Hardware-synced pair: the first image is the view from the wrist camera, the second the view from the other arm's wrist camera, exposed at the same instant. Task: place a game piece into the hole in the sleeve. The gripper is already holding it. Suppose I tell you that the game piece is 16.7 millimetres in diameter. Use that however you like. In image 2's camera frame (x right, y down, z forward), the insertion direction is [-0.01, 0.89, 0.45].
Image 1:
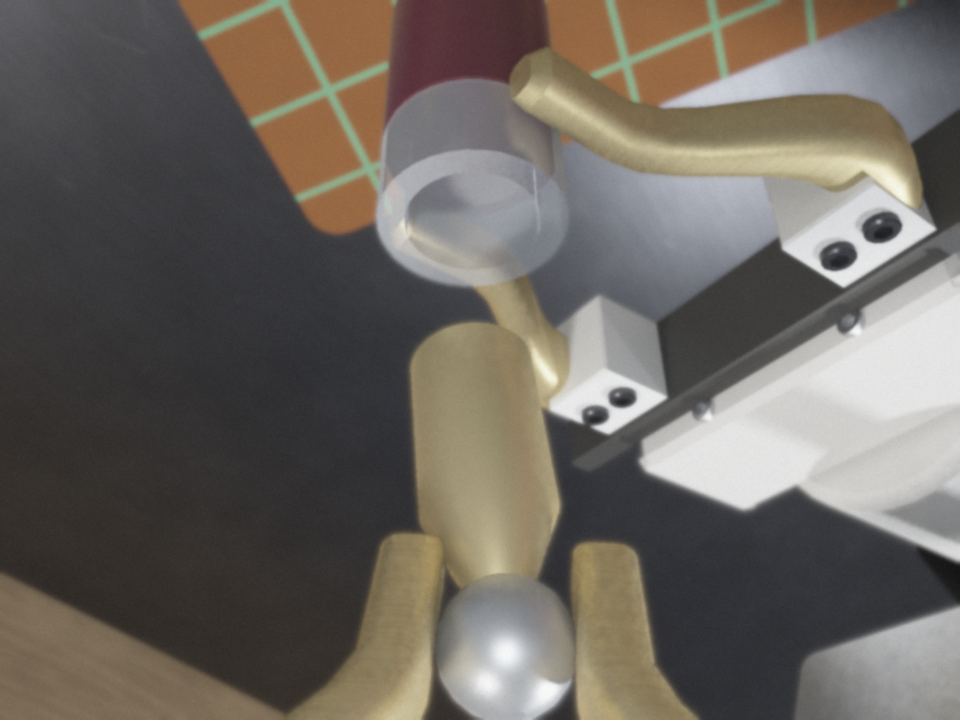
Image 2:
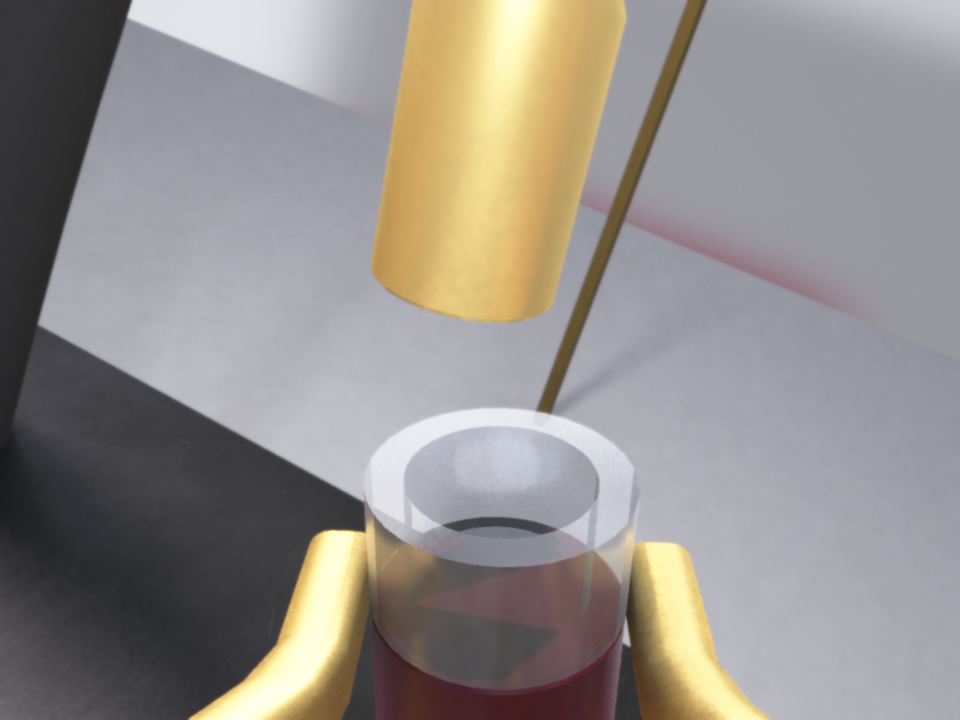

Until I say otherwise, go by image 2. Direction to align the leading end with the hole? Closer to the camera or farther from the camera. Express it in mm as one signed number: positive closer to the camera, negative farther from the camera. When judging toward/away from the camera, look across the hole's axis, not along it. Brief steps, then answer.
Image 2: leading end at (461, 285), hole at (501, 476)
Image 1: leading end at (471, 365), hole at (472, 223)
Let g be the gap along the axis, d the offset away from image 2's camera, and s the offset to the right in image 2
s ≈ -4.2 mm
In image 2 it looks 17.0 mm out along the axis: 0.82 g + 0.57 d + 0.02 s = 17.0
In image 1 it looks 19.3 mm out along the axis: 0.72 g - 0.4 d - 0.58 s = 19.3
Solving: g = 22.3 mm, d = -2.1 mm
Answer: -2.1
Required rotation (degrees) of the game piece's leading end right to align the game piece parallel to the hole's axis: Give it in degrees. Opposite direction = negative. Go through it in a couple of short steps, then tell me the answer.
Leading end at (461, 285)
20 mm back along its center line: (509, 57)
If it were straight, that would be at (463, 53)
The difference has a component of 46.0 px right
At about 12.42 px/mm, that's 46.0 / 12.42 = 3.7 mm
Its rear end leans asin(3.7 / 20) = 11° that way, so its leading end points left
Answer: 11
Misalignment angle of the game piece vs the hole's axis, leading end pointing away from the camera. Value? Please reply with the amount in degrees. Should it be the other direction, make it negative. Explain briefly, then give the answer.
If it were straight, the game piece would be seen about 68° from end-on
It's seen about 69° from end-on
Its rear end leans 69 - 68 = 1° farther from the camera, so its leading end points closer to the camera
Answer: -1
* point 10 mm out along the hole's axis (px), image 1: (473, 274)
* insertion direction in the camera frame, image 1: [-0.01, -0.81, 0.58]
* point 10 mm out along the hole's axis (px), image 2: (504, 392)
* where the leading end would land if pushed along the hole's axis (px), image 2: (460, 489)
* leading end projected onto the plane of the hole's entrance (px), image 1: (470, 245)
